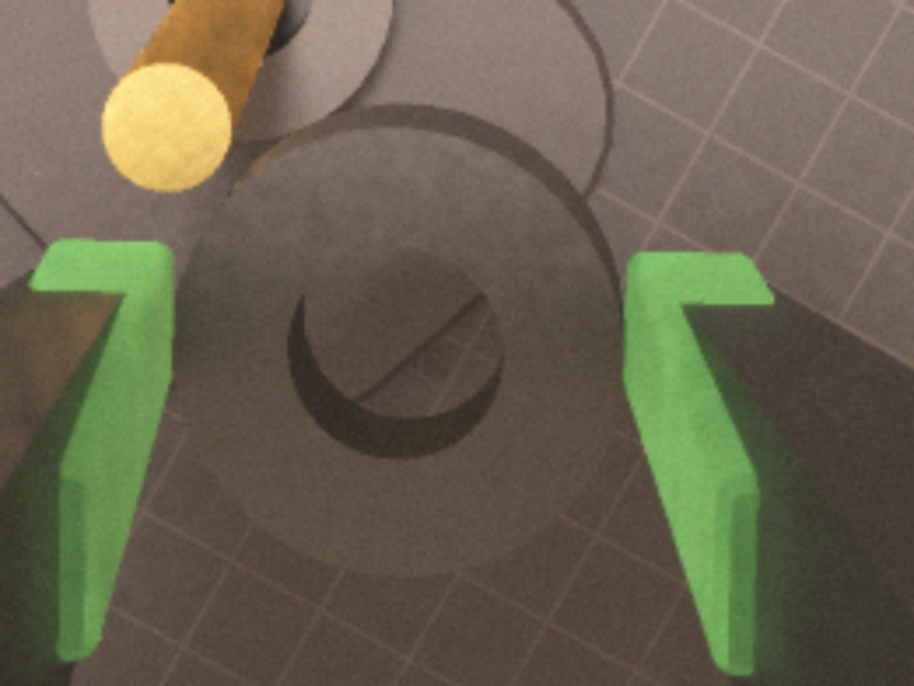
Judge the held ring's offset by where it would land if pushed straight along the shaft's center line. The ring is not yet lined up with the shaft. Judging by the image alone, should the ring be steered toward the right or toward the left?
Toward the left

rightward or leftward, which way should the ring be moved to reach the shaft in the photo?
leftward

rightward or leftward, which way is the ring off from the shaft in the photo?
rightward

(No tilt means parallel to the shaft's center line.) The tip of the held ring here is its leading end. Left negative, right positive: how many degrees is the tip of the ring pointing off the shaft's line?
4°

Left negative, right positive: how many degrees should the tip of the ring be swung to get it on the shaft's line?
-4°

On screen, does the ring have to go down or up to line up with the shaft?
Up

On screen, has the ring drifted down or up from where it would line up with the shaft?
Down

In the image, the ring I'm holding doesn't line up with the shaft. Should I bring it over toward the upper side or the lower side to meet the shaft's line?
upper
